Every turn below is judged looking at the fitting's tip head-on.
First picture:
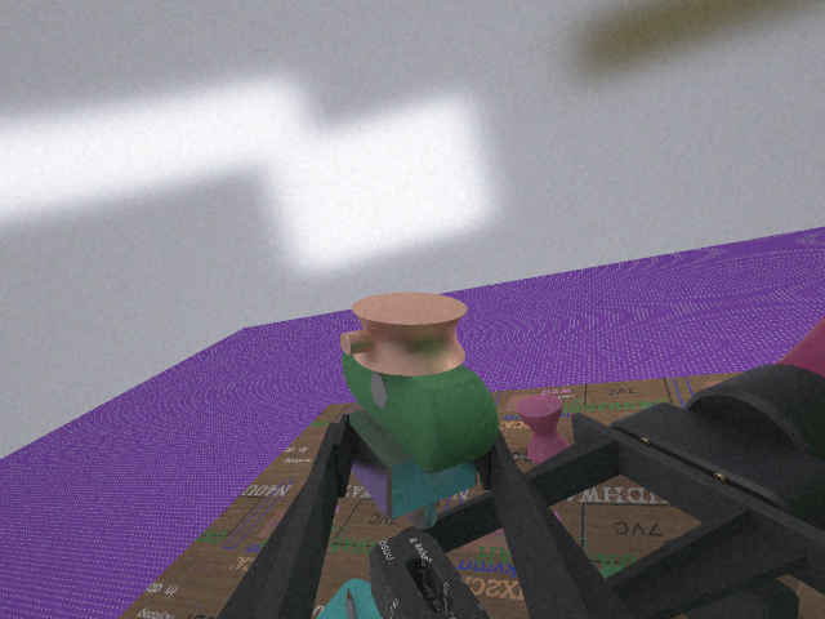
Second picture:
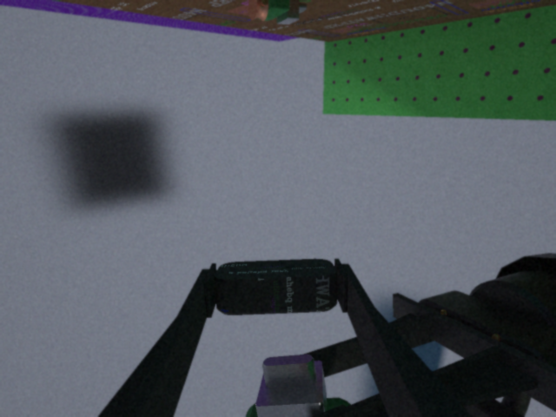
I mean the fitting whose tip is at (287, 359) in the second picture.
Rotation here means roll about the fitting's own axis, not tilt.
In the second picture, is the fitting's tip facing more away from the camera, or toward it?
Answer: Toward
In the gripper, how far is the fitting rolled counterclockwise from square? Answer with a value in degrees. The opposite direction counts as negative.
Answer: -28
